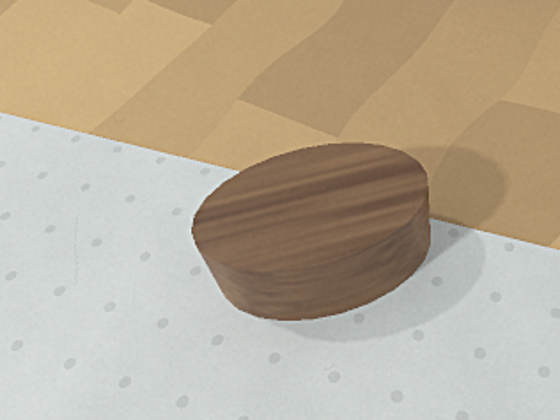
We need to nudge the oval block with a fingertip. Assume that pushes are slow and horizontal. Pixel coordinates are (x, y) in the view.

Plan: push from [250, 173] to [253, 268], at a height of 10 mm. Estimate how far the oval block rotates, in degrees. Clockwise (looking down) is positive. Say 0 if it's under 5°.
-44
